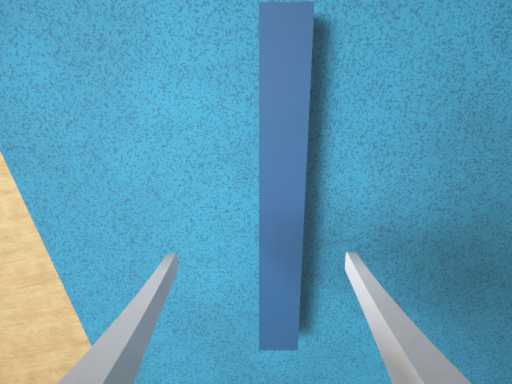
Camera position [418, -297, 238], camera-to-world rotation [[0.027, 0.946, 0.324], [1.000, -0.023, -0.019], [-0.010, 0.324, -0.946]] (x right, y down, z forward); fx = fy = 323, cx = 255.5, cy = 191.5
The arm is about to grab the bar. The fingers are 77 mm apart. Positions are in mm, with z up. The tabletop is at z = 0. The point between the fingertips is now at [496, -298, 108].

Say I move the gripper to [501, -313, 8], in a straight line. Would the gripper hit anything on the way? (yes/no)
yes

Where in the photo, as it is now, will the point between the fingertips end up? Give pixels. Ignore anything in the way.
[240, 197]

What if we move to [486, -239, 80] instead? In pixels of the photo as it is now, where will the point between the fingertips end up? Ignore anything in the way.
[371, 214]

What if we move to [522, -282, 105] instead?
[294, 304]
